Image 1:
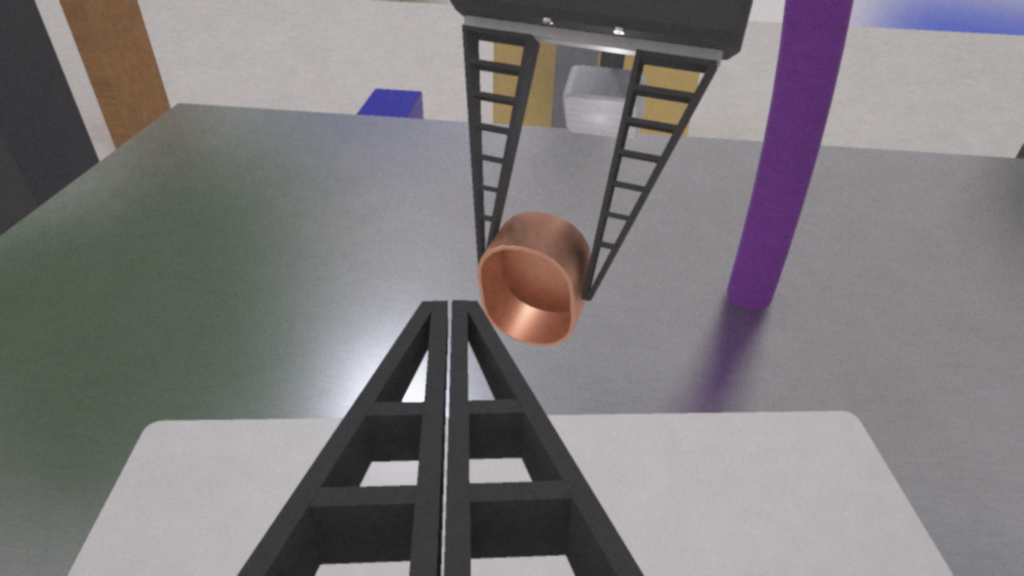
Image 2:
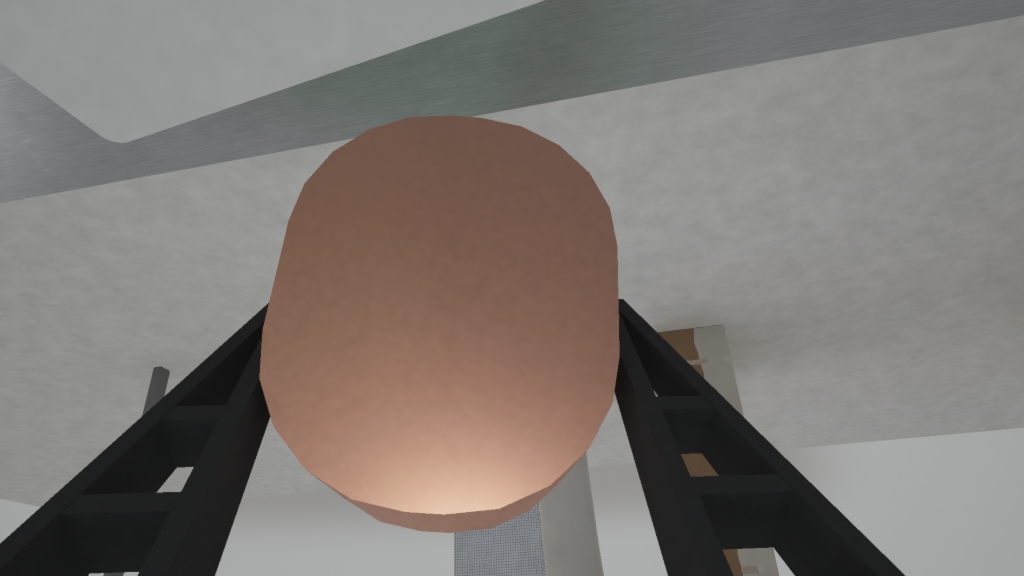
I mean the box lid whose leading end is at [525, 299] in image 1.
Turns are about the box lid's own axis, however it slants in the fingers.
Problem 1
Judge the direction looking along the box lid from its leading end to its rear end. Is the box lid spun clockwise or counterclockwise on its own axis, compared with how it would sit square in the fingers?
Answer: counterclockwise
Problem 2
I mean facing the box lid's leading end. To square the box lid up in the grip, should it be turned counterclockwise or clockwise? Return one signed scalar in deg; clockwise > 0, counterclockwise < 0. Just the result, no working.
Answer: 5
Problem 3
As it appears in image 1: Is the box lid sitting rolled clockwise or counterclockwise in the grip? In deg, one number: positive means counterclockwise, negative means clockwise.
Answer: 5
